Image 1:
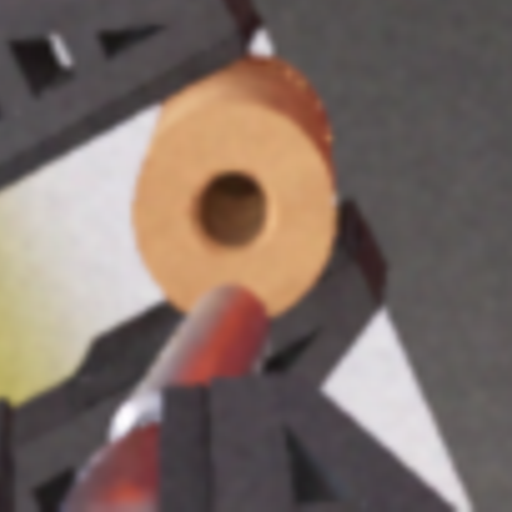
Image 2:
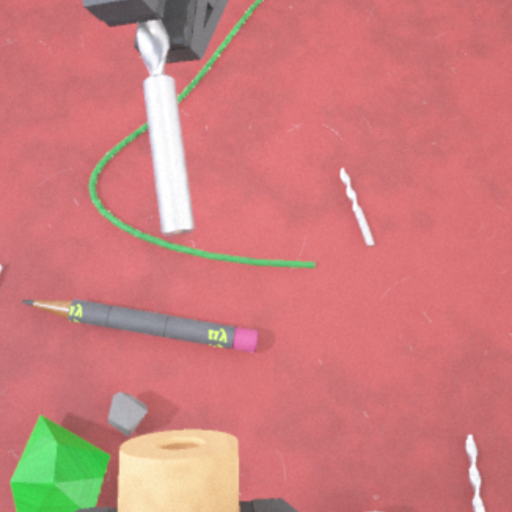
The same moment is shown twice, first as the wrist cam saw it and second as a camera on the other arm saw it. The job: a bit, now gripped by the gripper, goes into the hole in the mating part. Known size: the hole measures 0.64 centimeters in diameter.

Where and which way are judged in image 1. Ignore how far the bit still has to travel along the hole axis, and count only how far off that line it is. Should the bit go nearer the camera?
No
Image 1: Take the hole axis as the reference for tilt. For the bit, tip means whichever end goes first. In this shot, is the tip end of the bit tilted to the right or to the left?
It's tilted to the right.
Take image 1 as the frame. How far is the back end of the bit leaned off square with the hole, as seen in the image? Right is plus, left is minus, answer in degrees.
-6°
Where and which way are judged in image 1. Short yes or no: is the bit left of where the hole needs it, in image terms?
No
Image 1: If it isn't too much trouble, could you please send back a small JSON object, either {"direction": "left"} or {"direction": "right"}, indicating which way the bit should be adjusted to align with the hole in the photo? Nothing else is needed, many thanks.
{"direction": "left"}
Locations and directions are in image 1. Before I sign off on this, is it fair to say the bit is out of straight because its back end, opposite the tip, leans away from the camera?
No
